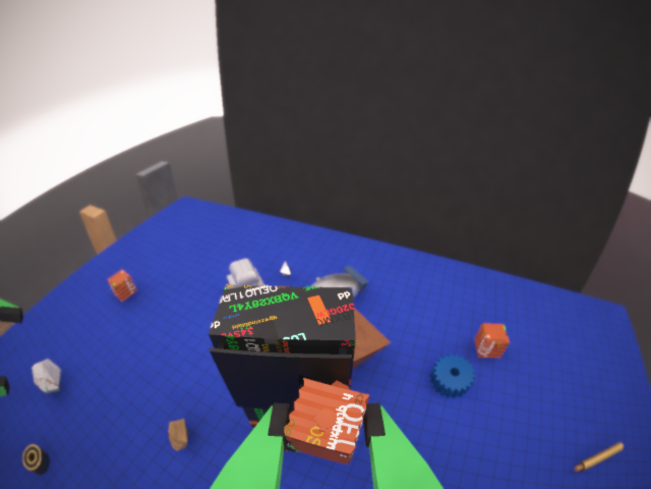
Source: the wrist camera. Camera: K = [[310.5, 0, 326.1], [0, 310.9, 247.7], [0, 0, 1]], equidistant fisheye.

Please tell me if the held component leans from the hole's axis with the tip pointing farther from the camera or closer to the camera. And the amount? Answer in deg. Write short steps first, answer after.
If it were straight, the held component would be seen about 61° from end-on
It's seen about 66° from end-on
Its back end leans 66 - 61 = 5° farther from the camera, so its tip points closer to the camera
So: Closer, 5 deg
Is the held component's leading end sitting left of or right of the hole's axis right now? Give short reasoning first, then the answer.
Tip at (340, 384), hole at (306, 381)
Gap along the axis ≈ 1.0 mm
Pushed straight in, it lands at (340, 382)
Its miss has a component of 33.5 px right
Scale that way ≈ 2.15 px/mm
Offset = 33.5 / 2.15 = 15.6 mm
So: Right
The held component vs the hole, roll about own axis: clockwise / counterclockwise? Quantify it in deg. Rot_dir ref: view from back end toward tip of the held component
0 deg
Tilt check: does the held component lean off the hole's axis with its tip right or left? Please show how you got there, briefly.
Tip at (340, 384)
30 mm back along its center line: (321, 443)
If it were straight, that would be at (341, 444)
The difference has a component of 19.8 px left
At about 2.4 px/mm, that's 19.8 / 2.4 = 8.2 mm
Its back end leans asin(8.2 / 30) = 16° that way, so its tip points right
So: Right
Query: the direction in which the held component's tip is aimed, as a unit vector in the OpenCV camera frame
[0.29, -0.62, 0.73]
